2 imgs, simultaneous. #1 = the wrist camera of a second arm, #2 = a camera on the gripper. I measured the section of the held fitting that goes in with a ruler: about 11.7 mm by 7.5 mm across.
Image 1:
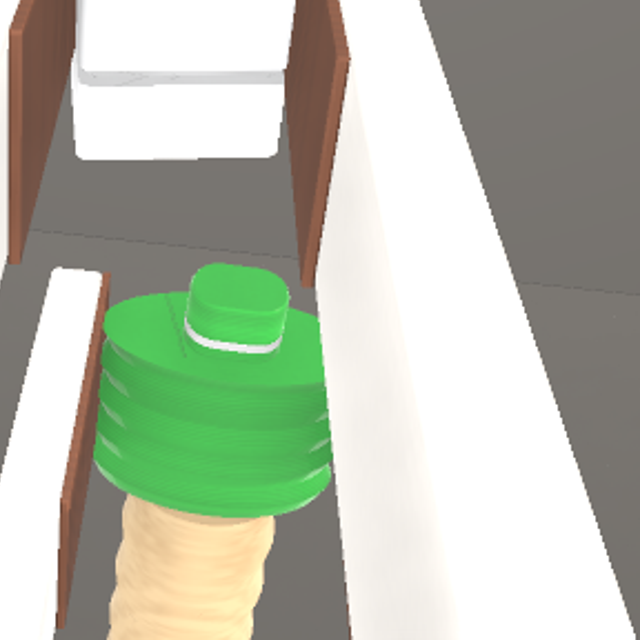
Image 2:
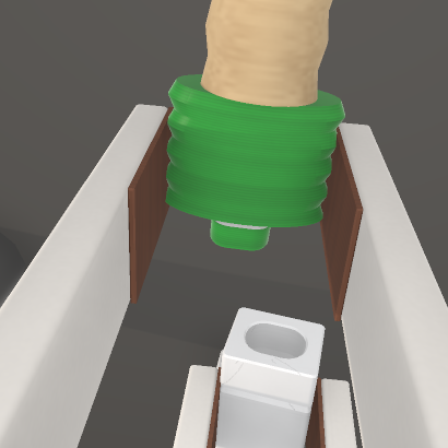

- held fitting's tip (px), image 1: [240, 286]
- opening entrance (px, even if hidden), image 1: [169, 114]
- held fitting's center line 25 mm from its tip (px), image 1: [213, 437]
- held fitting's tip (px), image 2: [238, 238]
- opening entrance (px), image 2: [275, 339]
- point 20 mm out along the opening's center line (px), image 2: [286, 264]
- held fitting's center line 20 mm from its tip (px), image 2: [251, 148]
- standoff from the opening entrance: 24 mm
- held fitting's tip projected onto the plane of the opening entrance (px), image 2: [230, 329]
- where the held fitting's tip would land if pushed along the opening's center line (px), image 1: [262, 115]
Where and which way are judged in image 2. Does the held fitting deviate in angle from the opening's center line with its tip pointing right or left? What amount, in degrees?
2 degrees left
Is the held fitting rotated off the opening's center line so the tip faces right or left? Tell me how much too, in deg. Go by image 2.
2 degrees left
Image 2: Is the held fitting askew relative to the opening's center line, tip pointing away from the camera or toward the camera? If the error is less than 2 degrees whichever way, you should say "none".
none
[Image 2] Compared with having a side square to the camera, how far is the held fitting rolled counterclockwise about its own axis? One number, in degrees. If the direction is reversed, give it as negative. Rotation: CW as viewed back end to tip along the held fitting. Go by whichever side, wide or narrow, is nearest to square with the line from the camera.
1
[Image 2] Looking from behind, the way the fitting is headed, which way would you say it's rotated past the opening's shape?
Counterclockwise.
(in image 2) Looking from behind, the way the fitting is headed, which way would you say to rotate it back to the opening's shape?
Clockwise.
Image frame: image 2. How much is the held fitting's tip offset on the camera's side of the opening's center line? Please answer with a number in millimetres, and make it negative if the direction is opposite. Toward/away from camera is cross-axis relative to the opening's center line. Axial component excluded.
-1
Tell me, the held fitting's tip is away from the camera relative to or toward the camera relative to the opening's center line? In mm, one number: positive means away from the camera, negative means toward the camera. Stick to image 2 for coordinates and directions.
1
